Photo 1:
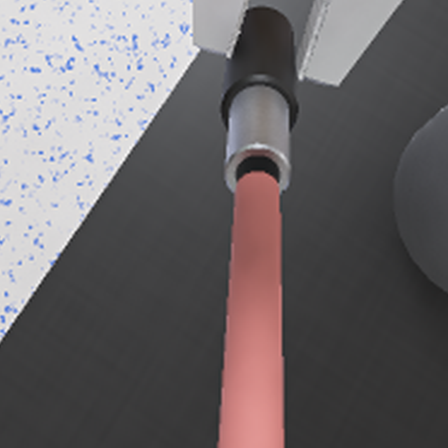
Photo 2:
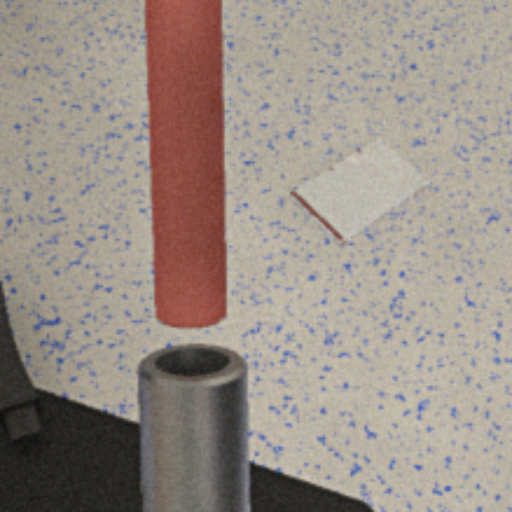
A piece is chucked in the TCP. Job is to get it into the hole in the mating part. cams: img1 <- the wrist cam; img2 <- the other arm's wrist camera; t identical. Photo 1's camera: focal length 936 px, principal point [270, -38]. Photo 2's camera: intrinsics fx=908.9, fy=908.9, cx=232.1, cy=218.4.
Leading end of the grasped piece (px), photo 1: [257, 189]
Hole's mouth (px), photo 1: [257, 174]
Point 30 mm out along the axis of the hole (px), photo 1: [254, 323]
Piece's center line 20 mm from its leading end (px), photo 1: [255, 285]
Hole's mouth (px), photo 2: [192, 361]
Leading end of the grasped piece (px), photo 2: [191, 318]
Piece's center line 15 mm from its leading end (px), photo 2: [186, 135]
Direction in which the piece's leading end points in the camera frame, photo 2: [0.01, 0.98, 0.21]
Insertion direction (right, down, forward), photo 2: [0.01, 0.98, 0.21]
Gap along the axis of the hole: 3.7 mm
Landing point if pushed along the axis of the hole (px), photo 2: [192, 361]
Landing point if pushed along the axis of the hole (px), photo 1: [257, 174]
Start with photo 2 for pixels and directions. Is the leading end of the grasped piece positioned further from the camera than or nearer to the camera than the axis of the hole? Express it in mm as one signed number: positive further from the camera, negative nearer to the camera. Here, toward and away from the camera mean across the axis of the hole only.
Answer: 0.0
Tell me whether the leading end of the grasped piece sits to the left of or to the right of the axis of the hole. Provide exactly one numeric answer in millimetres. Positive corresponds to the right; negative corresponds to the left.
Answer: 0.0
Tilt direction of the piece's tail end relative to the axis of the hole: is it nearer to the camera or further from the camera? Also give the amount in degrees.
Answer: 0°
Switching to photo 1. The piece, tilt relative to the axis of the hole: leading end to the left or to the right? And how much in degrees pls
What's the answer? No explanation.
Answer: 0°
